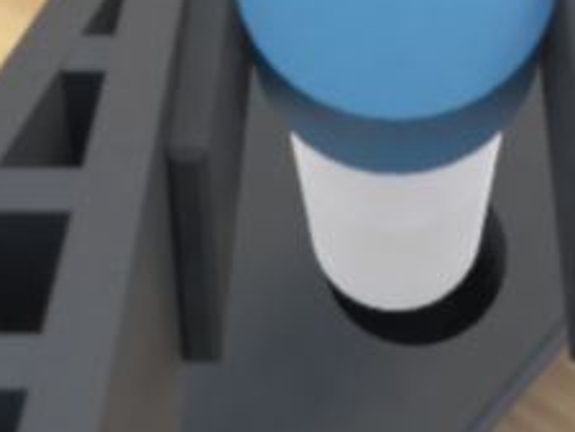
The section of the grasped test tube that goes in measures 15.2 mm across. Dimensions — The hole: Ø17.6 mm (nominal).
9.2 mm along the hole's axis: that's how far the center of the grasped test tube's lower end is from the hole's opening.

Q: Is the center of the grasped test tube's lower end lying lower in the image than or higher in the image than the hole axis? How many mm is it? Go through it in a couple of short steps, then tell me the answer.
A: Lower end at (395, 228), hole at (415, 254)
Gap along the axis ≈ 9.2 mm
Pushed straight in, it lands at (395, 248)
Its miss has a component of 5.8 px toward the top of the picture
Scale that way ≈ 10.38 px/mm
Offset = 5.8 / 10.38 = 0.6 mm
Final answer: higher, 0.6 mm

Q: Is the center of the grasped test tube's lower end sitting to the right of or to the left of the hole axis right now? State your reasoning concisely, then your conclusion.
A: Lower end at (395, 228), hole at (415, 254)
Gap along the axis ≈ 9.2 mm
Pushed straight in, it lands at (395, 248)
Its miss has a component of 19.0 px left
Scale that way ≈ 10.51 px/mm
Offset = 19.0 / 10.51 = 1.8 mm
Final answer: left

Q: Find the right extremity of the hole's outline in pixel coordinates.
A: (507, 254)

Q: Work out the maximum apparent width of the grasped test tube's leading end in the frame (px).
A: 150 px

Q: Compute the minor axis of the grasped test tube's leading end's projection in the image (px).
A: 146 px

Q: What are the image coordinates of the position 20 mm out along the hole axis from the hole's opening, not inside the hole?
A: (417, 208)

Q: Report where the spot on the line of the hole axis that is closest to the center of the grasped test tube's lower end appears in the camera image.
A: (415, 234)
